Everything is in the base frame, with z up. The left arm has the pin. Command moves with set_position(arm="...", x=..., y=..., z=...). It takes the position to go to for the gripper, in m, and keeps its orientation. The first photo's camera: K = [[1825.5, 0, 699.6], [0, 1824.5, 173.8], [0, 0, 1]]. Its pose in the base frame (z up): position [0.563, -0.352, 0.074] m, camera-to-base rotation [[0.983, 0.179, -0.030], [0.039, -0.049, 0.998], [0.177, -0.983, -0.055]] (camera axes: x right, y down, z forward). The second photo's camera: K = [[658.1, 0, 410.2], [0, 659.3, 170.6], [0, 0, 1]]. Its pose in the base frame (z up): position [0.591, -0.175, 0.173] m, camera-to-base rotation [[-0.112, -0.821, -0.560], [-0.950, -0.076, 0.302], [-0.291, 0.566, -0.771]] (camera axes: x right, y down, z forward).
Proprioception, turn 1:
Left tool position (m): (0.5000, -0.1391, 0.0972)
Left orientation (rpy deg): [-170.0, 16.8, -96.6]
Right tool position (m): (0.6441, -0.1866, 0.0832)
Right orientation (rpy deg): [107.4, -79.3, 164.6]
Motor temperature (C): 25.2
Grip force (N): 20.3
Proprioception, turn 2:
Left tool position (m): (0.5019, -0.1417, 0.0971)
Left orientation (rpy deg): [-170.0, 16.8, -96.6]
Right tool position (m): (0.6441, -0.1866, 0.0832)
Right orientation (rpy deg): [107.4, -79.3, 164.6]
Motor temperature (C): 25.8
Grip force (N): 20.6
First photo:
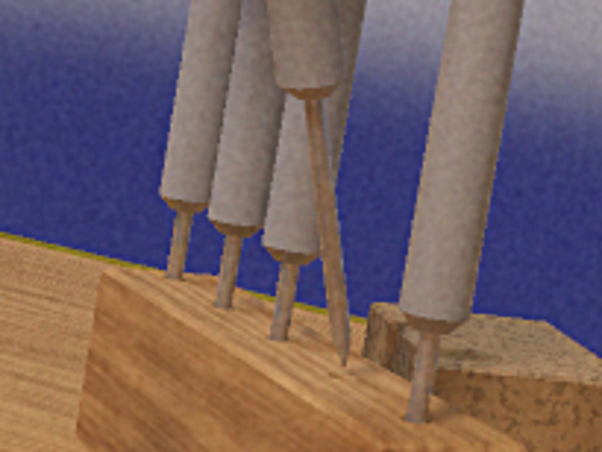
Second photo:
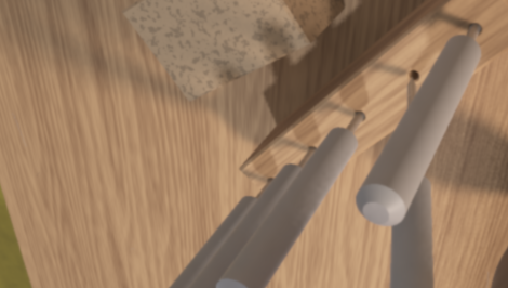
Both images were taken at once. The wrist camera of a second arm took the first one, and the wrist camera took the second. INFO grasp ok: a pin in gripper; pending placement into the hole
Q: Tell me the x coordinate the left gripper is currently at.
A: 0.5019
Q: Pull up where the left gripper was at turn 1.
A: (0.5000, -0.1391, 0.0972)
